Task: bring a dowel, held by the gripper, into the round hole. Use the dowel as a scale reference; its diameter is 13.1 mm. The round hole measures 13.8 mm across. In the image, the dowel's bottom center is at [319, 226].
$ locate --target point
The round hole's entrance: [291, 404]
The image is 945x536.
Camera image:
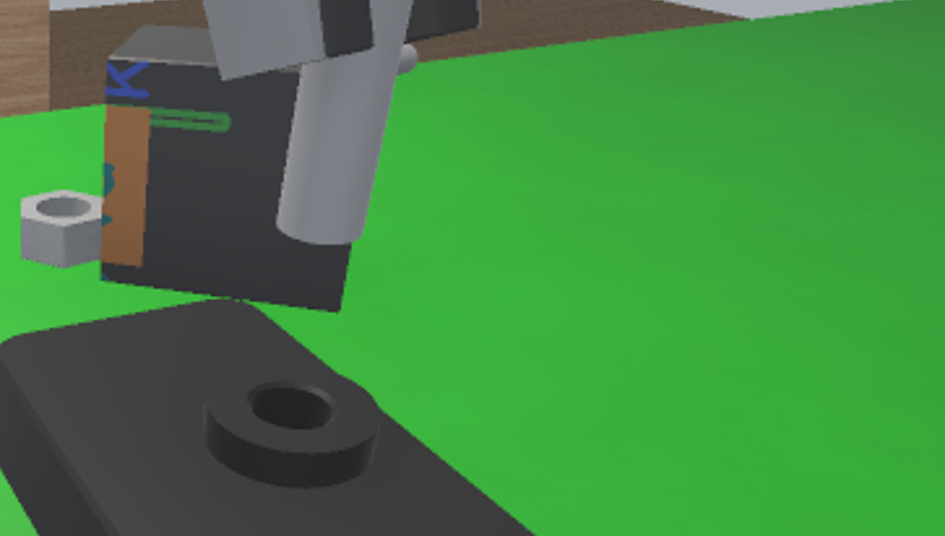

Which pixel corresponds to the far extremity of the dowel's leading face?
[321, 210]

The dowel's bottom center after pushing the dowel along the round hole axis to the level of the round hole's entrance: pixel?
[292, 404]

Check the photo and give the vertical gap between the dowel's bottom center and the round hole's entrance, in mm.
32.8 mm

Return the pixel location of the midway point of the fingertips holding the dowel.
[350, 54]

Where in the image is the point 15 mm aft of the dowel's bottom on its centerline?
[337, 132]

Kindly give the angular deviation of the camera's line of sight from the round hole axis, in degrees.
58°

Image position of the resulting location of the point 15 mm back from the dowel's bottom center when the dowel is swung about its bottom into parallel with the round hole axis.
[333, 132]

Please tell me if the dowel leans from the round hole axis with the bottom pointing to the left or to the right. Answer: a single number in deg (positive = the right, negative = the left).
-2

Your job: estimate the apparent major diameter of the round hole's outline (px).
83 px

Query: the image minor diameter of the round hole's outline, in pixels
42 px

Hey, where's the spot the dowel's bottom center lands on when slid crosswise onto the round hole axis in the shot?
[318, 226]
